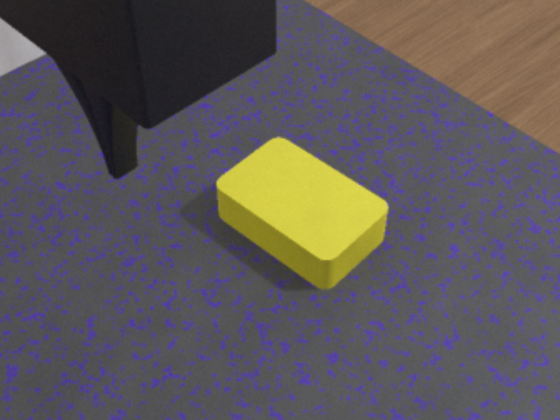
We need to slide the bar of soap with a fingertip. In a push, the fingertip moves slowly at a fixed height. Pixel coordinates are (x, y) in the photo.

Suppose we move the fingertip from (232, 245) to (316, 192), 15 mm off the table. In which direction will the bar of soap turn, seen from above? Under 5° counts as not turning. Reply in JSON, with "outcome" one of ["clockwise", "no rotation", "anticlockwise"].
{"outcome": "clockwise"}
